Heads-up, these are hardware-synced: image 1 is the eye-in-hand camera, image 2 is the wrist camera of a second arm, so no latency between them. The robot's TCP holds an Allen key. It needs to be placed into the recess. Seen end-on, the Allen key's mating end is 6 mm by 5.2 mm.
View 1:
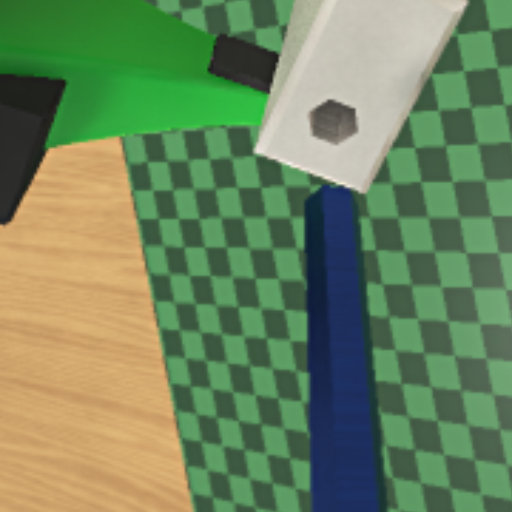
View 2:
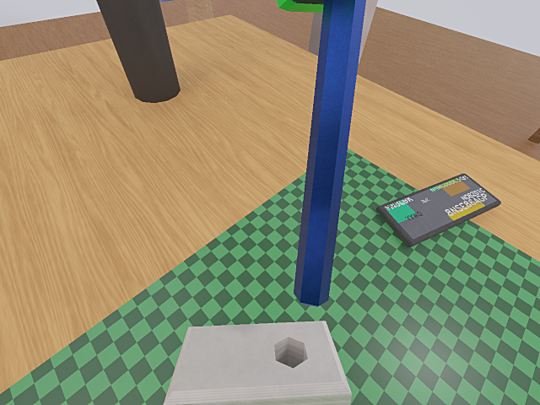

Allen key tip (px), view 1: [331, 201]
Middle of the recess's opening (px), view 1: [333, 122]
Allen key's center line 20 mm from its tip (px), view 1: [341, 372]
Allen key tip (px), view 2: [310, 298]
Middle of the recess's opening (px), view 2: [290, 351]
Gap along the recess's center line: 9.3 mm
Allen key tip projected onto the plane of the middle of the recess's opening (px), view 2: [307, 341]
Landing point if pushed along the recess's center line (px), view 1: [337, 151]
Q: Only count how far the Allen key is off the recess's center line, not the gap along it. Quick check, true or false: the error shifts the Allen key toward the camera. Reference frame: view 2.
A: False
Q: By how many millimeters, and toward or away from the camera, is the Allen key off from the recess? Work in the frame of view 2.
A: 2.6 mm away from the camera.
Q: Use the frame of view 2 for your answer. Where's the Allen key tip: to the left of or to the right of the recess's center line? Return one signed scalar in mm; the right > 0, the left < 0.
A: 3.0
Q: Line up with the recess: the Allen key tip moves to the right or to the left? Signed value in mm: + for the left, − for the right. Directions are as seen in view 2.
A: 3.0
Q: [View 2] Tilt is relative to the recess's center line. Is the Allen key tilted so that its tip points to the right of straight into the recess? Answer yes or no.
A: no
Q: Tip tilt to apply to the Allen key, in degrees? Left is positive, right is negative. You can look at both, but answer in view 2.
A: -3°
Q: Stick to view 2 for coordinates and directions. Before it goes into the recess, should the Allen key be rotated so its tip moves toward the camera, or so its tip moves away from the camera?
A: It should be rotated so its tip moves away from the camera.
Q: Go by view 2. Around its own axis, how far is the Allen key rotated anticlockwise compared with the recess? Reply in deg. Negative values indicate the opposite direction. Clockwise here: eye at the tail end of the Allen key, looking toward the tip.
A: 12
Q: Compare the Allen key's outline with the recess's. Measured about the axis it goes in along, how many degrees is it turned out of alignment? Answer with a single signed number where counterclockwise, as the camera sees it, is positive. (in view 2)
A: +12 degrees
